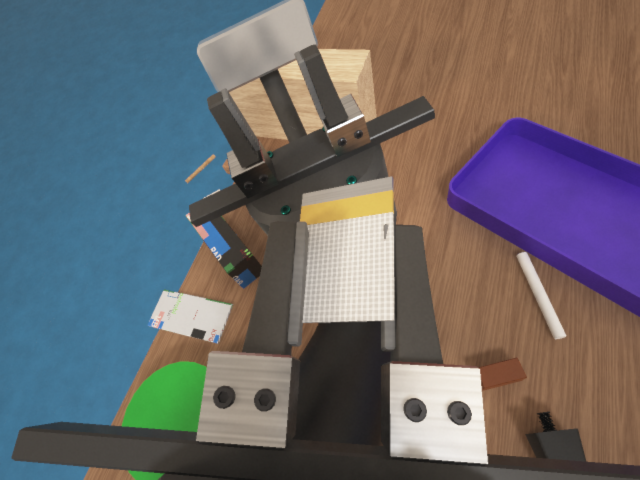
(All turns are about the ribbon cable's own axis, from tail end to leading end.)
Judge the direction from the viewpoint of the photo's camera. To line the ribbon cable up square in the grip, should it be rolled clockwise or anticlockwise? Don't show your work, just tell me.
Clockwise
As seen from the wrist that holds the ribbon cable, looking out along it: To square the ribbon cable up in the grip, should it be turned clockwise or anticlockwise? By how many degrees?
Clockwise, 22 degrees
